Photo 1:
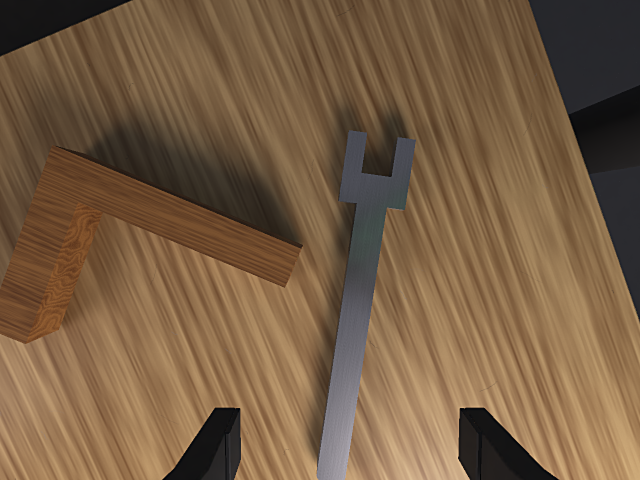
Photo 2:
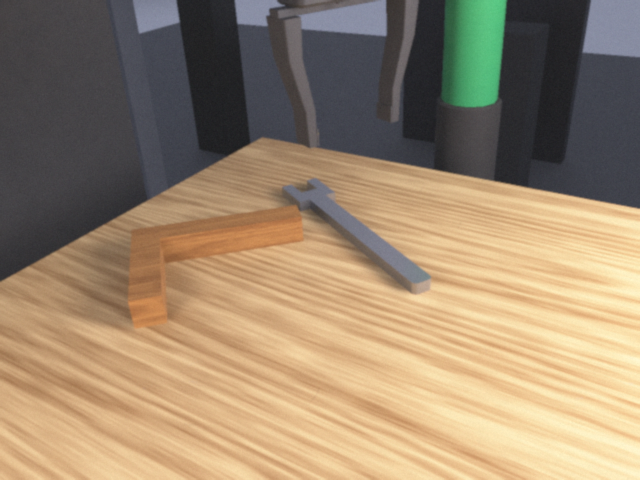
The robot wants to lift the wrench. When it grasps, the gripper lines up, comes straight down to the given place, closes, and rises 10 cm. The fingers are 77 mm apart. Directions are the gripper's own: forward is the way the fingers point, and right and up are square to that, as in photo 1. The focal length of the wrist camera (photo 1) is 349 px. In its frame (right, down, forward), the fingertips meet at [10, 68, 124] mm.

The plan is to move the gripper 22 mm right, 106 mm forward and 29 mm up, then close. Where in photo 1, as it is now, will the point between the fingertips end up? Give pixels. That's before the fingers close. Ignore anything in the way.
[370, 290]

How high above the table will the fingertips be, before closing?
6 mm

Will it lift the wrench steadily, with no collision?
Yes
